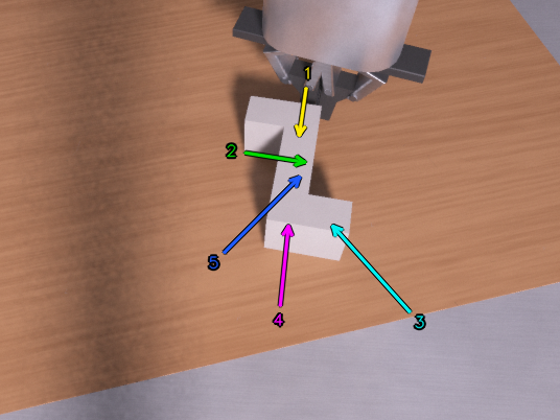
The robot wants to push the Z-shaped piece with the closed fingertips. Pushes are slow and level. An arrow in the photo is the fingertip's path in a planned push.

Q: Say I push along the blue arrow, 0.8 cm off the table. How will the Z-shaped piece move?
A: It slides, and turns counterclockwise by about 30° (seen from above).
